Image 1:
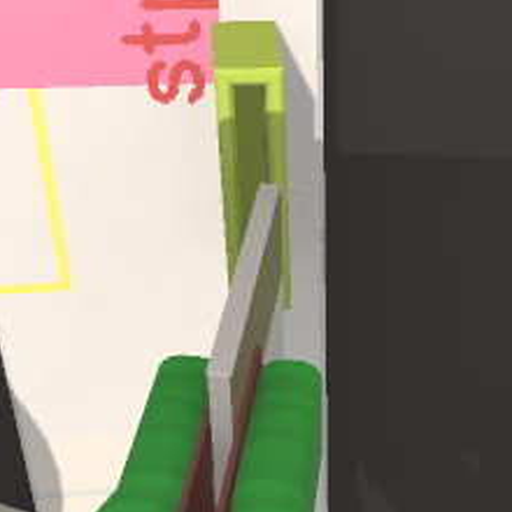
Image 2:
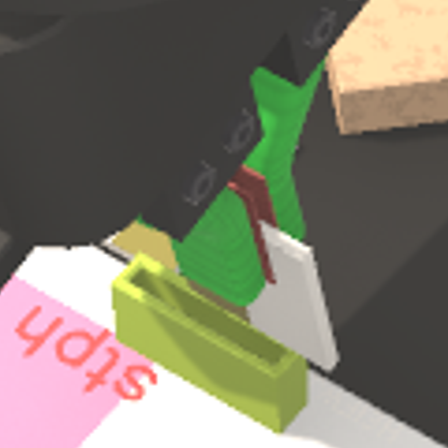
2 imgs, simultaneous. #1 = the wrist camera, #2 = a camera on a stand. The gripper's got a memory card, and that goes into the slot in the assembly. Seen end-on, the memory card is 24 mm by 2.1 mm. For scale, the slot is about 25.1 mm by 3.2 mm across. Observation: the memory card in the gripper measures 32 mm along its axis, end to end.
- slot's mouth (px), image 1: [255, 200]
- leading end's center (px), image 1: [272, 281]
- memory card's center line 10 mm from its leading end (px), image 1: [260, 335]
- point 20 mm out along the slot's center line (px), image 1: [265, 304]
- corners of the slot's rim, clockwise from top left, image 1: [233, 87], [266, 86], [275, 299], [246, 300]
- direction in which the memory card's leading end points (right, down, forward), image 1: [0.02, -0.59, 0.81]
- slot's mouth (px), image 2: [207, 312]
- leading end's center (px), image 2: [263, 324]
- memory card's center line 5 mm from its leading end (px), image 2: [258, 307]
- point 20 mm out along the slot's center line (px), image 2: [201, 223]
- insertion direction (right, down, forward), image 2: [0.03, 0.66, 0.75]
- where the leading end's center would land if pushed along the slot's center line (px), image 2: [264, 335]
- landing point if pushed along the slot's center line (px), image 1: [271, 269]
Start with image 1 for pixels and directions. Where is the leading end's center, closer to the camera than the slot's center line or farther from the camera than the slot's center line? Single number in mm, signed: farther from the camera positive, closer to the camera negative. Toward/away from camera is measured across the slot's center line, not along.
8.7
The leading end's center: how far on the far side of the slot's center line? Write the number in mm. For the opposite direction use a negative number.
8.7
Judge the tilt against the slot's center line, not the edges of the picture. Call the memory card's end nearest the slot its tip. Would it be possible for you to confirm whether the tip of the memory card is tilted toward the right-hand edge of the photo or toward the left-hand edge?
It is tilted toward the right-hand edge.
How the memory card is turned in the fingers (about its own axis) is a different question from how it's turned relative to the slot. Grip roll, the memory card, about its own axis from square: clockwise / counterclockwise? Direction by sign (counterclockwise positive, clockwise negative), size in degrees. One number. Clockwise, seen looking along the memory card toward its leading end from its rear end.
-1
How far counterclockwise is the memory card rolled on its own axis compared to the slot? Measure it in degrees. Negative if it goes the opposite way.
-1
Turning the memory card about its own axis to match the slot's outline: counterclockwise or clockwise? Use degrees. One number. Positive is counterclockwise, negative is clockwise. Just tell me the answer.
1
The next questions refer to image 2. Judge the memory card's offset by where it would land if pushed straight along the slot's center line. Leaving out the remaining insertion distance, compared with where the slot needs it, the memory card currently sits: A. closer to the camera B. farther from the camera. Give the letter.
A
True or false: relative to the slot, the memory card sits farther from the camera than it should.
False
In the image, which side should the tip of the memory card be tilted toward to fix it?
Left
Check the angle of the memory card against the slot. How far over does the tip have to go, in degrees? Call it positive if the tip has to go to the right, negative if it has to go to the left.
-6°
